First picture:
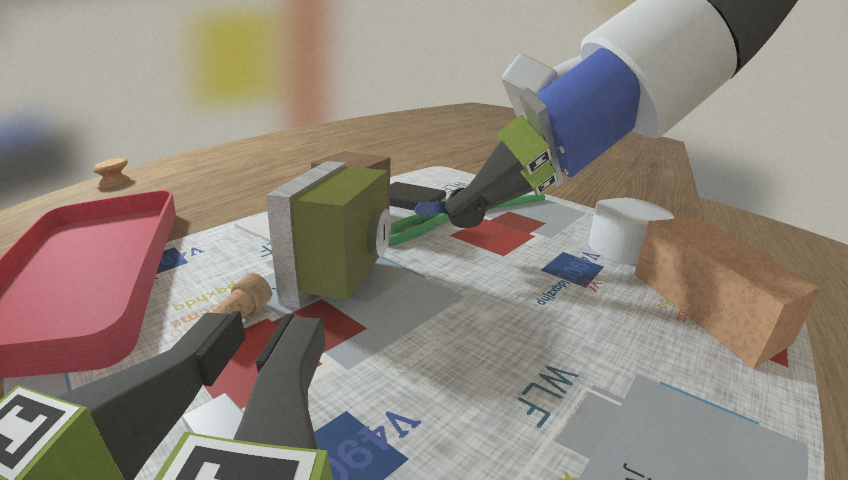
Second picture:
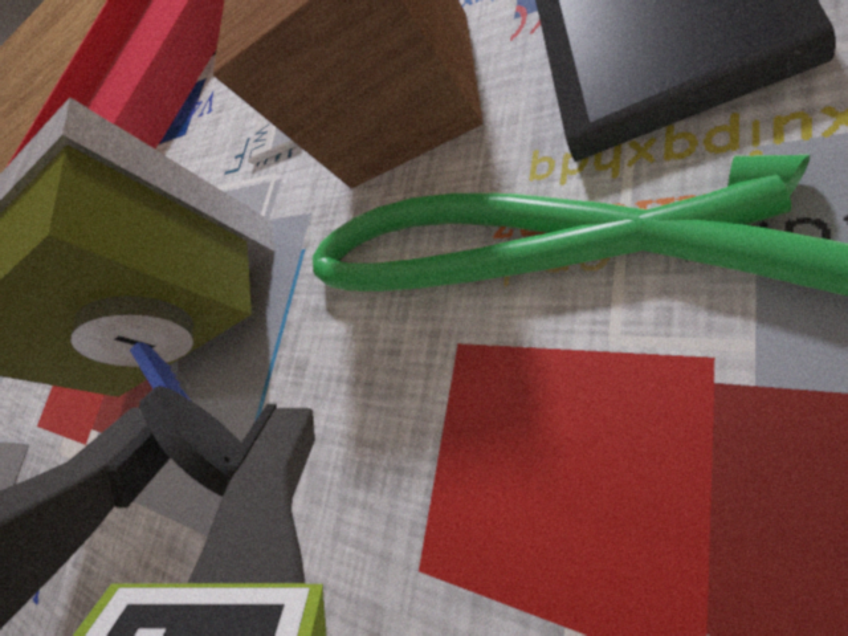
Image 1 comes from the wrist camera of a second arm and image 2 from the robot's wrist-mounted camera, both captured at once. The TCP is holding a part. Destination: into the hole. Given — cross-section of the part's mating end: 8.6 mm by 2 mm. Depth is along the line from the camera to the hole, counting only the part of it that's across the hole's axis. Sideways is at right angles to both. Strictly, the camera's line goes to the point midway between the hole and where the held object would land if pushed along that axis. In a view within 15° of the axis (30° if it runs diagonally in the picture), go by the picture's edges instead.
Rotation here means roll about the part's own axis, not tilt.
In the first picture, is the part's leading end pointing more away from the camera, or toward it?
toward

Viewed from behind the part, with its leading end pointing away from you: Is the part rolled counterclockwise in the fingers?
yes

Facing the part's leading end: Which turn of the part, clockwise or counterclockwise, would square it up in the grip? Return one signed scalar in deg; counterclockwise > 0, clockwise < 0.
+24
